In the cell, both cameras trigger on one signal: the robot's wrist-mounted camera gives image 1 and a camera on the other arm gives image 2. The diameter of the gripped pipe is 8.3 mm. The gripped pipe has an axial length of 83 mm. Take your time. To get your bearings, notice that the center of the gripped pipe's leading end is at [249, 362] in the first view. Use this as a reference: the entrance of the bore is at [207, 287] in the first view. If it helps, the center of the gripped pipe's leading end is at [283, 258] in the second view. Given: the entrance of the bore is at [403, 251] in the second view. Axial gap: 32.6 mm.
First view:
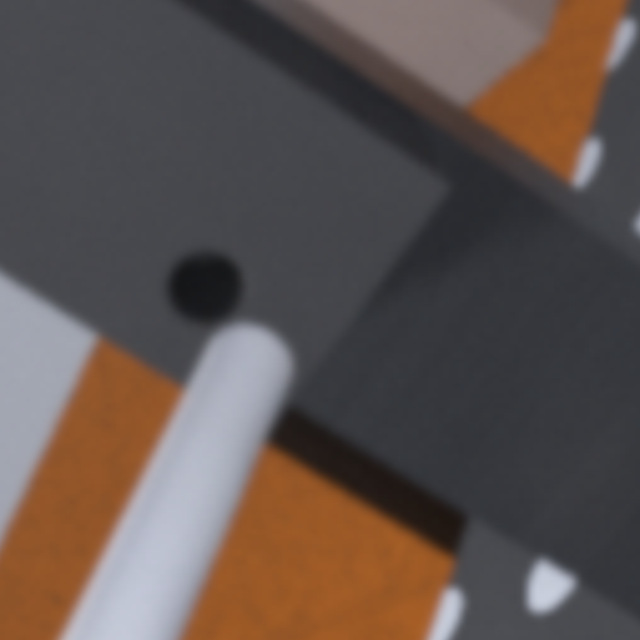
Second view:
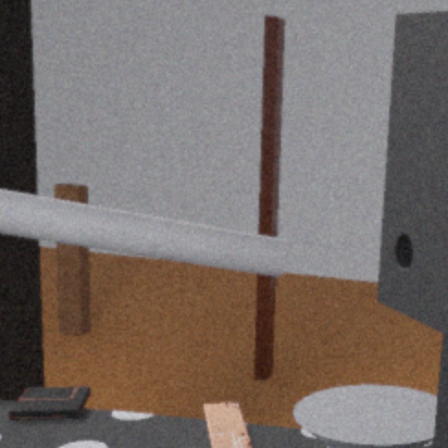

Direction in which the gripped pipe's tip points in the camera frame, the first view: [0.27, -0.44, 0.86]
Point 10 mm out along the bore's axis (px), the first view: [210, 319]
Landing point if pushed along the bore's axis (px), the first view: [233, 253]

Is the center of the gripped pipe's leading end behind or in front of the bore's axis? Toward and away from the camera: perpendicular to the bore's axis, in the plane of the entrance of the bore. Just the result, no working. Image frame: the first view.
In front

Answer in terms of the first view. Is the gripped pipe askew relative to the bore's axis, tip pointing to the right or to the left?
Right

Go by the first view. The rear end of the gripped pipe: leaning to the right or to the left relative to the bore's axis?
Left

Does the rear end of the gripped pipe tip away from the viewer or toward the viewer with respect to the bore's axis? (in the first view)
Away
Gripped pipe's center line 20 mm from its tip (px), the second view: [182, 241]
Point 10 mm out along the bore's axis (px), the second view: [366, 252]
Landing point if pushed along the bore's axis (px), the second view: [413, 256]
